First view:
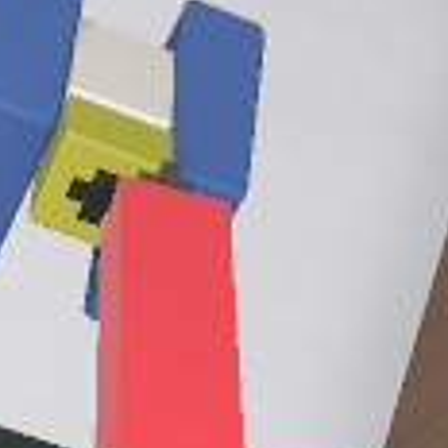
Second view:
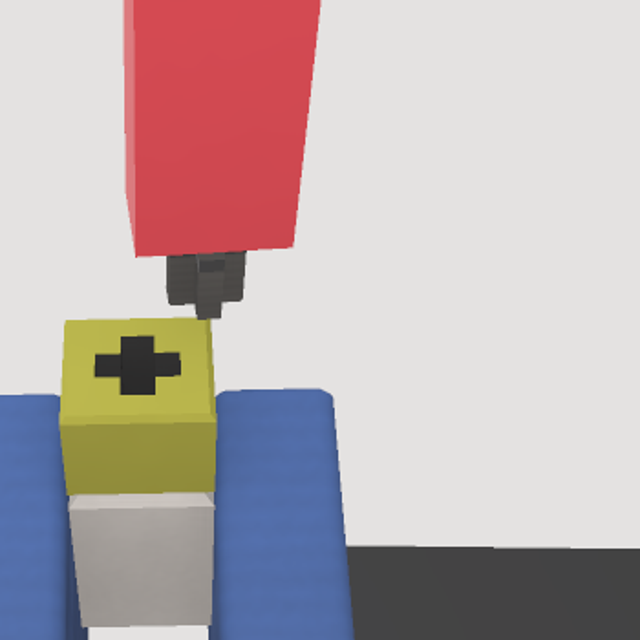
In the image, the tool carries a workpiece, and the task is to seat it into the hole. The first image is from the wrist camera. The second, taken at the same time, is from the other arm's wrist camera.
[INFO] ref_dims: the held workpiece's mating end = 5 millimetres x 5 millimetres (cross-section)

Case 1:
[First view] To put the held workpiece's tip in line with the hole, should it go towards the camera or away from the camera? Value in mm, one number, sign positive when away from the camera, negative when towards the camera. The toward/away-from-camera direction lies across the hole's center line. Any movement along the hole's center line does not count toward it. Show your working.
The first view: tip at [163, 183], hole at [98, 197]
The second view: tip at [204, 296], hole at [137, 364]
Let g be the gap along the axis, d the offset away from the first view's camera, and s the offset to the right in the first view
s ≈ 5.8 mm
In the first view it looks -1.7 mm out along the axis: 0.51 g + 0.86 d - 0.02 s = -1.7
In the second view it looks 4.4 mm out along the axis: 0.74 g - 0.65 d + 0.2 s = 4.4
Solving: g = 1.8 mm, d = -2.9 mm
=> +2.9

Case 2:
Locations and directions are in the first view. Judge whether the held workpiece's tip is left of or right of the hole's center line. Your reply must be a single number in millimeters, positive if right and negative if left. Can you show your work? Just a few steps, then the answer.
Tip at [163, 183], hole at [98, 197]
Gap along the axis ≈ 1.8 mm
Pushed straight in, it lands at [164, 173]
Its miss has a component of 64.0 px right
Scale that way ≈ 11.12 px/mm
Offset = 64.0 / 11.12 = 5.8 mm
=> +5.8

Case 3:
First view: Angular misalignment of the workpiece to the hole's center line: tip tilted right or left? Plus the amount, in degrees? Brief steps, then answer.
Tip at [163, 183]
30 mm back along its center line: [167, 384]
If it were straight, that would be at [157, 382]
The difference has a component of 9.8 px right
At about 12.72 px/mm, that's 9.8 / 12.72 = 0.8 mm
Its rear end leans asin(0.8 / 30) = 2° that way, so its tip points left
=> 2° left

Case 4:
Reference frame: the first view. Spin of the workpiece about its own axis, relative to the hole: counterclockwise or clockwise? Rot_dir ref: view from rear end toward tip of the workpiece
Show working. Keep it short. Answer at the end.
Across its tip, its midline runs from [136, 176] to [190, 191]
Matched to the hole, that would run from [137, 174] to [189, 193]
So it's rolled about 5° counterclockwise
=> Counterclockwise
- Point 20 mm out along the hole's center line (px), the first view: [89, 323]
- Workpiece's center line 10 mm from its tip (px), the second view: [210, 165]
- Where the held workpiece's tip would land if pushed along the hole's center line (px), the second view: [203, 317]

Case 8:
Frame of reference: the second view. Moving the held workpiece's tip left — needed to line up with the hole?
Yes

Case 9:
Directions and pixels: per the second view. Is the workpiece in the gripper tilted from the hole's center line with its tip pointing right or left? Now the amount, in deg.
2° left

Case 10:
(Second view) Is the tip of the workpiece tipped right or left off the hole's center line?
Left
